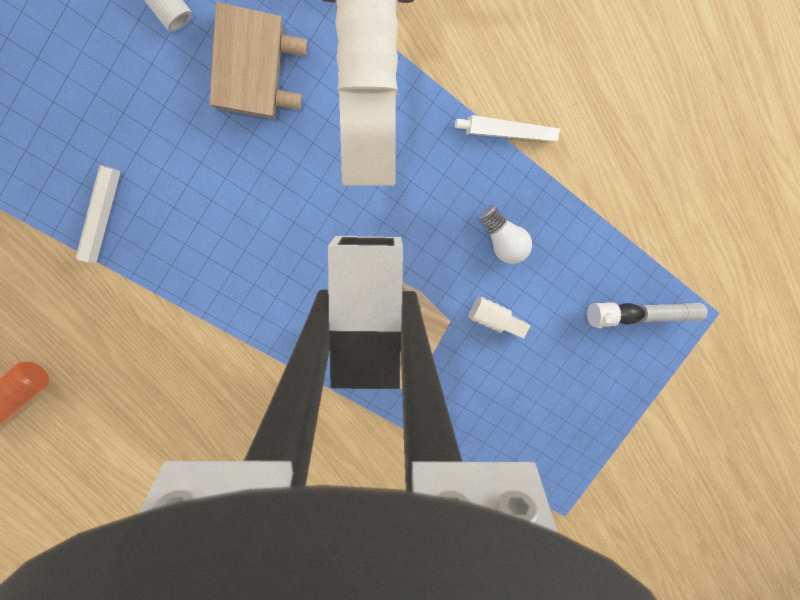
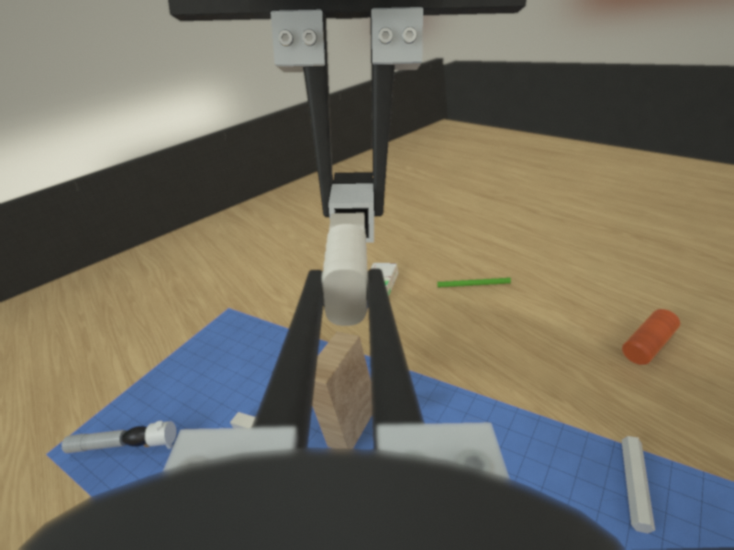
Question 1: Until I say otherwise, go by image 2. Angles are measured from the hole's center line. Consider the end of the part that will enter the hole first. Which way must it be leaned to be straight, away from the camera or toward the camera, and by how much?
Toward the camera, 2°
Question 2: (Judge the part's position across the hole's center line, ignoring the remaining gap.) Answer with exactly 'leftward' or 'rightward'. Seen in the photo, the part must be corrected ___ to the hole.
rightward
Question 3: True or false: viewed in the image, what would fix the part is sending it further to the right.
True
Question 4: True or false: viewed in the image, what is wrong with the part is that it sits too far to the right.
False
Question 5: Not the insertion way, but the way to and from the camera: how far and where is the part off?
4.5 mm too close to the camera
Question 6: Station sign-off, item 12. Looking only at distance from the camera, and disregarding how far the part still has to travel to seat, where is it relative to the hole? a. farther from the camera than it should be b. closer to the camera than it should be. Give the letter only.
b
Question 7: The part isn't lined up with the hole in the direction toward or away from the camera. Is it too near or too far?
Too near
